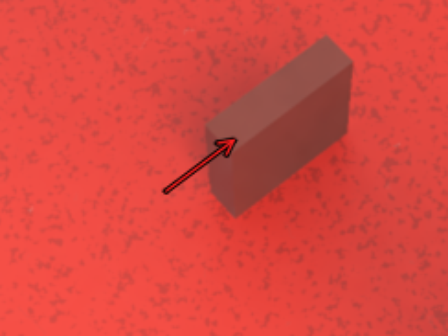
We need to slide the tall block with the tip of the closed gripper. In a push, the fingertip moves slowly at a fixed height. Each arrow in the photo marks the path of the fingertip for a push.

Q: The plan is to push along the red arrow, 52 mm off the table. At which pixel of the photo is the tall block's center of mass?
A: (279, 128)

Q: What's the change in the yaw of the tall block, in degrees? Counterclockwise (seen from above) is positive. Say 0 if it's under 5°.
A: 0
